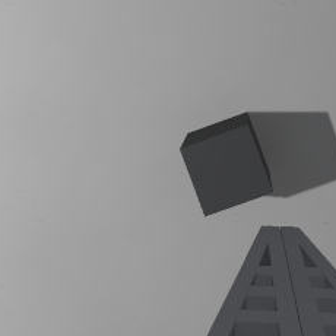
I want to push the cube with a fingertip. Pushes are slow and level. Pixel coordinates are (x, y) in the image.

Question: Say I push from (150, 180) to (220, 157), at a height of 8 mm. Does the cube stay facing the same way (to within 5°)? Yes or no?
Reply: Yes
